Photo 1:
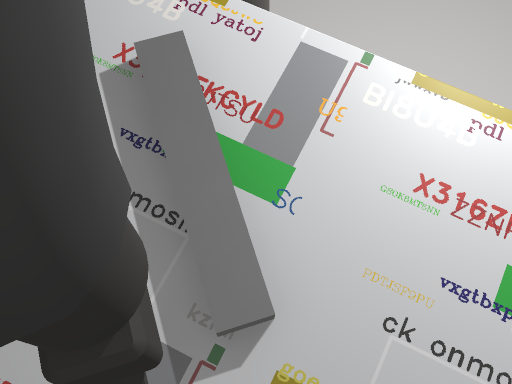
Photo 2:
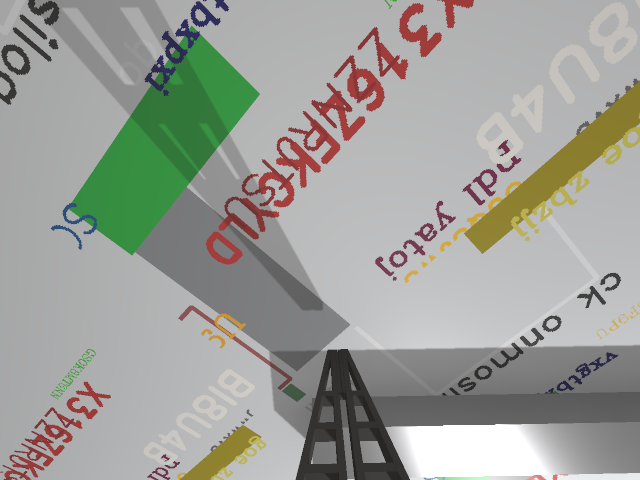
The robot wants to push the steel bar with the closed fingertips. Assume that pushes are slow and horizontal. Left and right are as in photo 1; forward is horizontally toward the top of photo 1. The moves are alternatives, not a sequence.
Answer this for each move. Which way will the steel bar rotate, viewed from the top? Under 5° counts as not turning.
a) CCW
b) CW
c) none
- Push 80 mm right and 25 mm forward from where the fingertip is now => a
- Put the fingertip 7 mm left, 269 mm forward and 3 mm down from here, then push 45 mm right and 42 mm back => b
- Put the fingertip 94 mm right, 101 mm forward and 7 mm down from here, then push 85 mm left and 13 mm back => b
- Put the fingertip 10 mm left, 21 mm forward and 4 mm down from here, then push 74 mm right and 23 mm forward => a
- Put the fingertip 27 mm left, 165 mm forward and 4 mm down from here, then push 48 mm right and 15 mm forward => b
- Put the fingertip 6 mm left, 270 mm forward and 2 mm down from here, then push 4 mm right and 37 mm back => c
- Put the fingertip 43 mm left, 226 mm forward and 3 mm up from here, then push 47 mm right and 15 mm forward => b
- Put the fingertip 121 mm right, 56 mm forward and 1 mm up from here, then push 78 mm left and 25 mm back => b
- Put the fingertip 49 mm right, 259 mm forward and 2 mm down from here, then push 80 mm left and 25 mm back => a
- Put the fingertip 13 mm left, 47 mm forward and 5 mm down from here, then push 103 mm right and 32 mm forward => a
